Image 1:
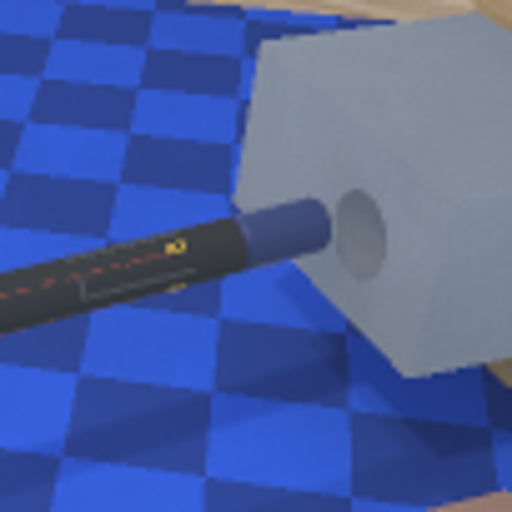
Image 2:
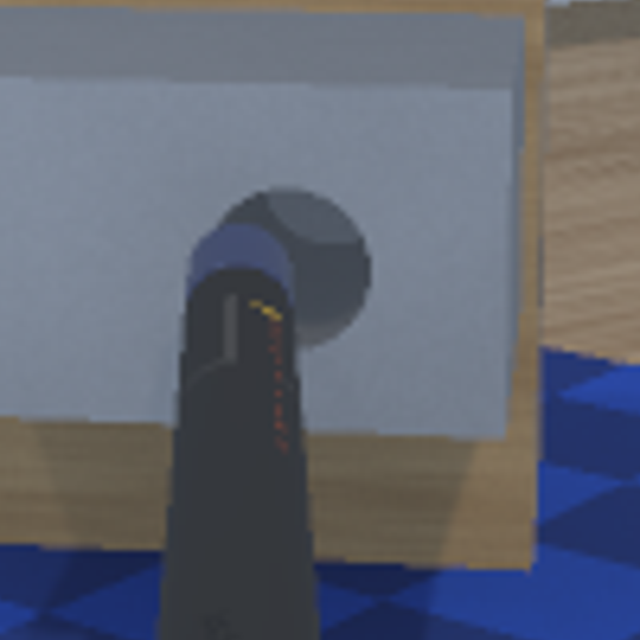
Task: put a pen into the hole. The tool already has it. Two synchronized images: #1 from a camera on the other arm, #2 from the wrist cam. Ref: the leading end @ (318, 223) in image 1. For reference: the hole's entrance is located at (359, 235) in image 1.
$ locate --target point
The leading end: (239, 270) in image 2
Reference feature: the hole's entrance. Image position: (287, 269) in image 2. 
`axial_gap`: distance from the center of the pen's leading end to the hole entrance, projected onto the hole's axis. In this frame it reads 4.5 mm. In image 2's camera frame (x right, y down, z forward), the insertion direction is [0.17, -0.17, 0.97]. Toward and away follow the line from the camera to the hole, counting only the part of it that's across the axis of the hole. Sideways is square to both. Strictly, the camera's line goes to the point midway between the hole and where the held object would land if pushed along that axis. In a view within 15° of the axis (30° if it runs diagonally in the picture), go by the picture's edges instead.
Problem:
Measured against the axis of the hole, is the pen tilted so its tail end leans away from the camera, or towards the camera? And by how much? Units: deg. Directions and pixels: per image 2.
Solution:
4° towards

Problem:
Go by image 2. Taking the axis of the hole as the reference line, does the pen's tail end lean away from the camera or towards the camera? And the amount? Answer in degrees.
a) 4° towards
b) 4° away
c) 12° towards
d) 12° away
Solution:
a

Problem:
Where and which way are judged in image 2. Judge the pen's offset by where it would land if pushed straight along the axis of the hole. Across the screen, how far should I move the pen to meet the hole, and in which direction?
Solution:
3 mm to the right

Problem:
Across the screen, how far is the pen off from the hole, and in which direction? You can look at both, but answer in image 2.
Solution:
3 mm to the left

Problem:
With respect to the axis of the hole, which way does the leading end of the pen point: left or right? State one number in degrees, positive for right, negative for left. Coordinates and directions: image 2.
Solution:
-6
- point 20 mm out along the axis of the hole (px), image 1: (223, 259)
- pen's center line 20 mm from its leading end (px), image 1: (192, 255)
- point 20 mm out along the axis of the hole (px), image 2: (254, 341)
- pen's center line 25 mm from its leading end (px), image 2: (239, 361)
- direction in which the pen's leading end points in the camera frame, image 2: [0.04, -0.16, 0.99]
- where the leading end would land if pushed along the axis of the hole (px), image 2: (247, 256)
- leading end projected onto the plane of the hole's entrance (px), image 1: (348, 218)

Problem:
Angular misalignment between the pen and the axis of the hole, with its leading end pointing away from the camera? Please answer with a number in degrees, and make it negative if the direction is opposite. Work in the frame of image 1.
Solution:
+6

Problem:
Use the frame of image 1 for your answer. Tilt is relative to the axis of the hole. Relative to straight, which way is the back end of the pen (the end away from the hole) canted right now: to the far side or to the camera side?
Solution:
Camera side

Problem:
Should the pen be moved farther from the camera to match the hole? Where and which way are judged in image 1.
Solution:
No

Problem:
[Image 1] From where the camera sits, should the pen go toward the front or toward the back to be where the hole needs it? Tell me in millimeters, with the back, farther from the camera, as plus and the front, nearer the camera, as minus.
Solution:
-2 mm

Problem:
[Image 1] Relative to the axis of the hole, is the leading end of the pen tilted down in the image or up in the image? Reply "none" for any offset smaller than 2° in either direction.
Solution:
up

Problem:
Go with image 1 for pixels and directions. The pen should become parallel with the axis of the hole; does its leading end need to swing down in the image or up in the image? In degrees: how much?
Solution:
4° down
